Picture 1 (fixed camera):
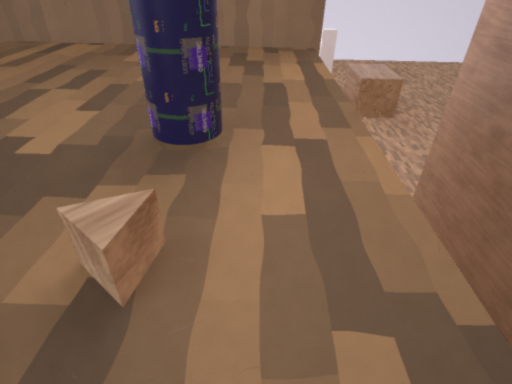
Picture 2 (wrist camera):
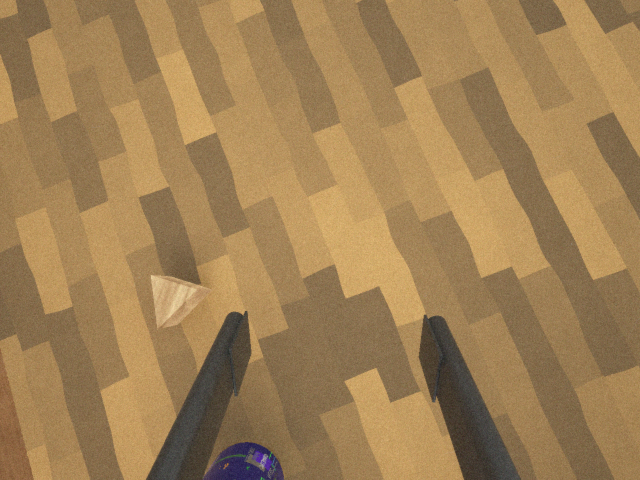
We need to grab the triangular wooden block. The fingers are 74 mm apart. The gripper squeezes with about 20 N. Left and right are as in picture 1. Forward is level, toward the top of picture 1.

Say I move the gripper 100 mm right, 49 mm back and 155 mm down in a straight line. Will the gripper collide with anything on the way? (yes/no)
yes
